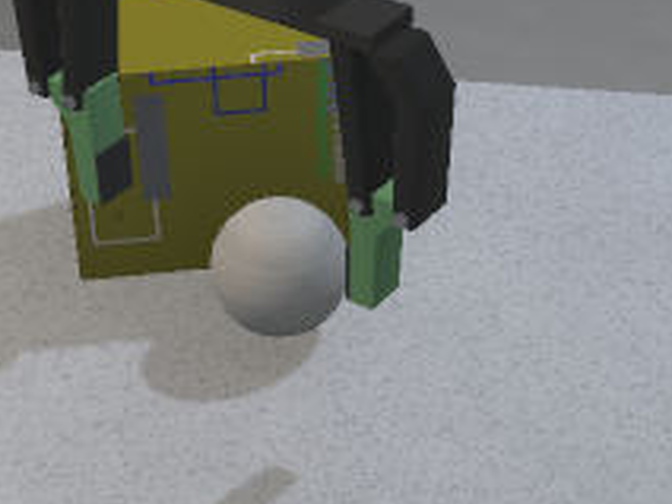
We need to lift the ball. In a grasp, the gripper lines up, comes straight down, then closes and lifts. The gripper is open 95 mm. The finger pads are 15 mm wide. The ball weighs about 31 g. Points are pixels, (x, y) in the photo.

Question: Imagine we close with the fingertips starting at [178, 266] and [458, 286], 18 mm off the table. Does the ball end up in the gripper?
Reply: Yes
